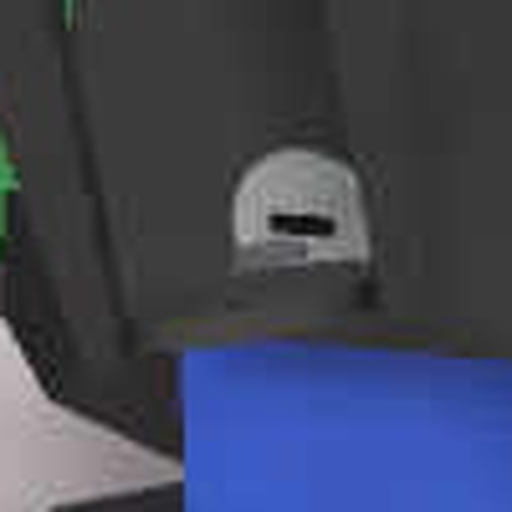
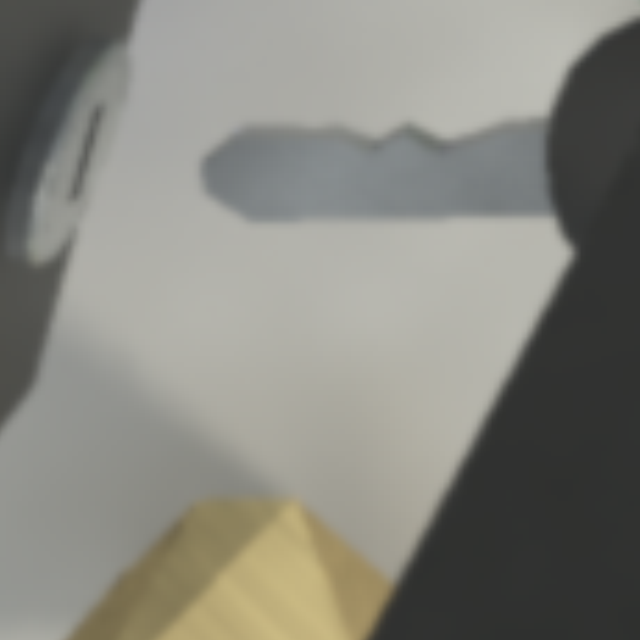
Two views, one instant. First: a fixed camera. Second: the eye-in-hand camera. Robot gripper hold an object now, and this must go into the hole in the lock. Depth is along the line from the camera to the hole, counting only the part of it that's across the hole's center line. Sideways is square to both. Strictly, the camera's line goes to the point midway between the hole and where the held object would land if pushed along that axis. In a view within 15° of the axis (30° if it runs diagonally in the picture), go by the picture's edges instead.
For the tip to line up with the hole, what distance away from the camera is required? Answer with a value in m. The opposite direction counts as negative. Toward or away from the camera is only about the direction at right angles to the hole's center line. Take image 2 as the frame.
-0.0002
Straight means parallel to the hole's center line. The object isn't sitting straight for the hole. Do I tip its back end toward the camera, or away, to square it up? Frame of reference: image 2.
Away
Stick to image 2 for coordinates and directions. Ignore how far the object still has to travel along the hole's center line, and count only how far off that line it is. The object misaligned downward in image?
No
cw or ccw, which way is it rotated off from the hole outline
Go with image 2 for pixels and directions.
ccw
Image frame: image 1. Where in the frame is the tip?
(277, 247)
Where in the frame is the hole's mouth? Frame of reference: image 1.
(301, 225)
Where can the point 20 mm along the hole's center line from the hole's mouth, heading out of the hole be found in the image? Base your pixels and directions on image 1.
(226, 262)
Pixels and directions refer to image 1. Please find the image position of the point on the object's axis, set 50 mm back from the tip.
(248, 325)
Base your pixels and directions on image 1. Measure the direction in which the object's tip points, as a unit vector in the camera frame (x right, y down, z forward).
[-0.09, -0.18, 0.98]
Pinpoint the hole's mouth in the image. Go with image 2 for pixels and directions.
(85, 153)
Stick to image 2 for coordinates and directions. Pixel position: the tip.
(206, 173)
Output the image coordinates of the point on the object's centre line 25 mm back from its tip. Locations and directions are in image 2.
(536, 166)
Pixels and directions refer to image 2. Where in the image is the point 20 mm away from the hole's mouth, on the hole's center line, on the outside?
(347, 228)
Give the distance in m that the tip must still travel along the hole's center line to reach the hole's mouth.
0.0087 m
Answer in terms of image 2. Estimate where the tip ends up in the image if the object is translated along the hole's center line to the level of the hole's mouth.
(91, 140)
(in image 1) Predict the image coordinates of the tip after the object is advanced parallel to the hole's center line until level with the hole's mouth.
(308, 231)
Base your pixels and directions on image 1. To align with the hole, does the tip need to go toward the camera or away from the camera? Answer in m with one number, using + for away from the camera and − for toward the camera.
0.0004
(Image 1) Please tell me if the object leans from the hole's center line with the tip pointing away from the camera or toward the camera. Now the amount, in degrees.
away, 20°
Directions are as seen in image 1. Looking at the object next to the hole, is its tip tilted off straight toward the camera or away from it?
Its tip is tilted off away from the camera.
